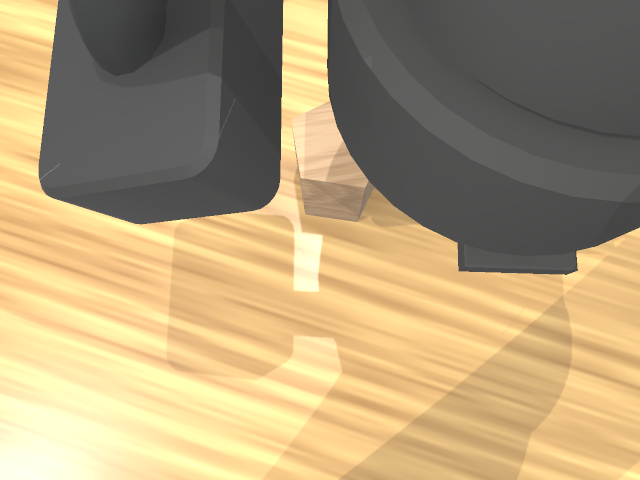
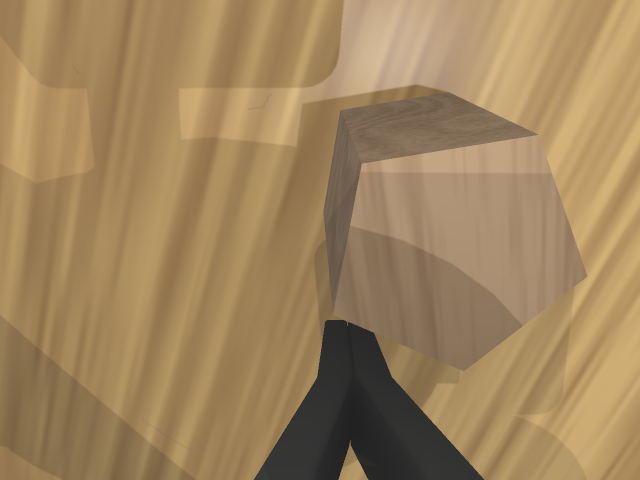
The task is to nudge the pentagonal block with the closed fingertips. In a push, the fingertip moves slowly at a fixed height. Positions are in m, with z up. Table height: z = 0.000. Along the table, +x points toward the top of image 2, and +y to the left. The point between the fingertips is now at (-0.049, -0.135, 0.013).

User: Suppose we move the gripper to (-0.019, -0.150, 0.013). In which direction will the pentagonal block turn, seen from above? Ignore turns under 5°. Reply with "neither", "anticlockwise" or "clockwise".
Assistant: anticlockwise

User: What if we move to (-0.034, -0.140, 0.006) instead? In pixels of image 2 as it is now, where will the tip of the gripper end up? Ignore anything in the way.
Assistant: (368, 278)
